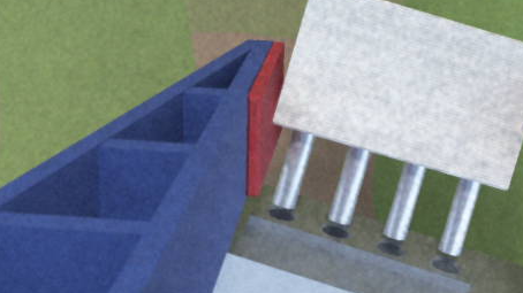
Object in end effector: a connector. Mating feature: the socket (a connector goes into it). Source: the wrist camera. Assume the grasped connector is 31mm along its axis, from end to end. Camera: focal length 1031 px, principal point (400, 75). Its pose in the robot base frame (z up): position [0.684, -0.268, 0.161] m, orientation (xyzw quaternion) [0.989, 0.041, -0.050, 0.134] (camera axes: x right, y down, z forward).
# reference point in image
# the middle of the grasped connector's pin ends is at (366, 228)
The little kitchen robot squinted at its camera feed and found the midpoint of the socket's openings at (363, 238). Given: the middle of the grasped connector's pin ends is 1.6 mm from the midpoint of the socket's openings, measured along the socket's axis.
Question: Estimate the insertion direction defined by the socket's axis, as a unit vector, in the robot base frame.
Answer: [-0.21, -0.98, 0.00]

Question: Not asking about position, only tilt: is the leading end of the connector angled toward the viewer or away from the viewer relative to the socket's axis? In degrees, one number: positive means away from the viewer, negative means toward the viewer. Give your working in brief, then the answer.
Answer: If it were straight, the connector would be seen about 65° from end-on
It's seen about 80° from end-on
Its rear end leans 80 - 65 = 15° away from the viewer, so its leading end points toward the viewer
=> -15

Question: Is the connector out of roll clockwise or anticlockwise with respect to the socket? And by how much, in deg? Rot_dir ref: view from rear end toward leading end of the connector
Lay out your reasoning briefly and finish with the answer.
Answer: Across its leading end, its midline runs from (273, 202) to (458, 254)
Matched to the socket, that would run from (274, 200) to (459, 256)
So it's rolled about 6° anticlockwise
=> Anticlockwise, 6 degrees

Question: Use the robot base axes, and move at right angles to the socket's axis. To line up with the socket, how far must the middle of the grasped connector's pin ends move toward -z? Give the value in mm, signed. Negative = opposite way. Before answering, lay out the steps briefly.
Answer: Move to the right ≈ 0.0 mm, along [0.98, -0.21, -0.02]
Move away from the viewer ≈ 0.2 mm, along [-0.02, 0.00, -1.00]
z: 0.0 × -0.02 + 0.2 × -1.0 = -0.2 mm
=> 0.2

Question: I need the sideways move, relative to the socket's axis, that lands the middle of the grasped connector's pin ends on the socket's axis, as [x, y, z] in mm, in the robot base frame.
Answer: [0.0, 0.0, -0.2]
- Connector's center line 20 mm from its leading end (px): (407, 91)
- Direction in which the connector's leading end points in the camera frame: [-0.29, 0.96, 0.03]
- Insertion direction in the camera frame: [-0.28, 0.92, 0.28]
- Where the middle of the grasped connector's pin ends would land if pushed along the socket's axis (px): (363, 238)
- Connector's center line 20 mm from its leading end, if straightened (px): (407, 97)
